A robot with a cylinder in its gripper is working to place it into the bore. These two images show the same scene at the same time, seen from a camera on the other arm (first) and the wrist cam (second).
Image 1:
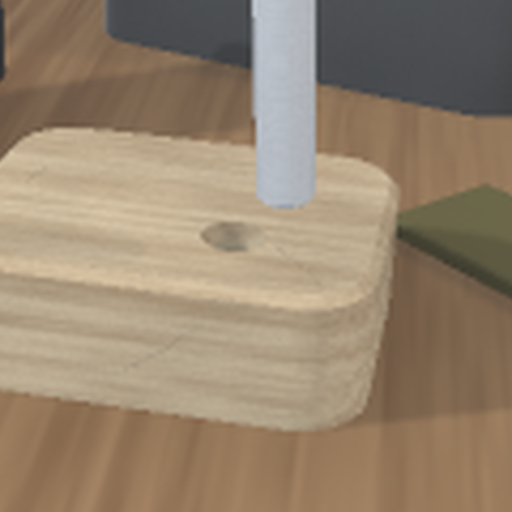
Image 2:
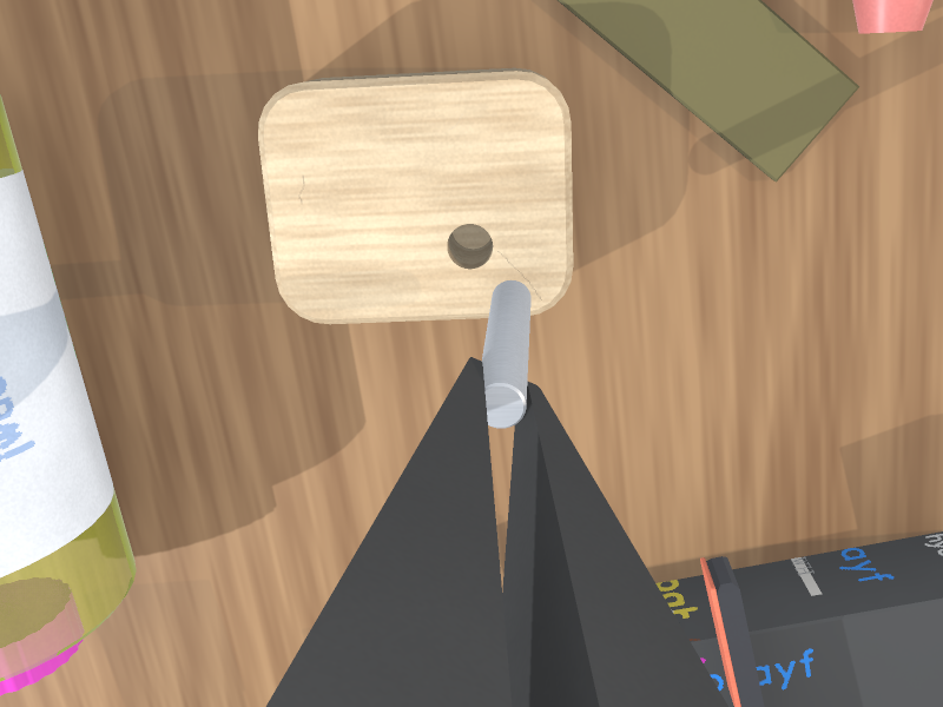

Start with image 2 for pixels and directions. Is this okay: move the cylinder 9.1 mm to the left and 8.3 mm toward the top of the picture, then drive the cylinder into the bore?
No. Swing the cylinder's tail end 3° to the right and 5° toward the top of the picture, pivoting on its tip. Then make that move, and push it straight in.
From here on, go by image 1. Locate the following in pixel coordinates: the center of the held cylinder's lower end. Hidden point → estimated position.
(285, 196)
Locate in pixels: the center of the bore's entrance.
(234, 236)
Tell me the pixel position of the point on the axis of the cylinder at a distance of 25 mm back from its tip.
(284, 30)
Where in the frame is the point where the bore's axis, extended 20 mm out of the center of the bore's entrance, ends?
(239, 113)
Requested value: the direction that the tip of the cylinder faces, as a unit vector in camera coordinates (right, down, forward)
[0.04, 0.84, 0.54]
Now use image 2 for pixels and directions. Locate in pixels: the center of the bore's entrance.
(470, 246)
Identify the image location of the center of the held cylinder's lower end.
(511, 297)
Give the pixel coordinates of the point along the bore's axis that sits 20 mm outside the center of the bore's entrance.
(466, 268)
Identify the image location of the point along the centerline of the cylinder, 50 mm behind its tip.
(500, 406)
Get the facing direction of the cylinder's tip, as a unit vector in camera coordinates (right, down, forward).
[0.08, -0.40, 0.91]
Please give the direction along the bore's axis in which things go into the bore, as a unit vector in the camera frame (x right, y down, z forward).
[0.03, -0.33, 0.94]
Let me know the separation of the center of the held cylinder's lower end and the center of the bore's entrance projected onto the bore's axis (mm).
11.8 mm
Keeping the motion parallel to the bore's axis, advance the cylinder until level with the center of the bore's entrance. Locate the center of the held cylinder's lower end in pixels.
(511, 283)
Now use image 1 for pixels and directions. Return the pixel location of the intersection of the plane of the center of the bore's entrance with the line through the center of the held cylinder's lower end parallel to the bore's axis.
(281, 269)
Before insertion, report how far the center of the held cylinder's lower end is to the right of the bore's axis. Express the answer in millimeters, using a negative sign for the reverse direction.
7.2
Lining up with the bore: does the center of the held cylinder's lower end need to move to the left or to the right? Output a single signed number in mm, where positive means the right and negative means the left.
-7.2
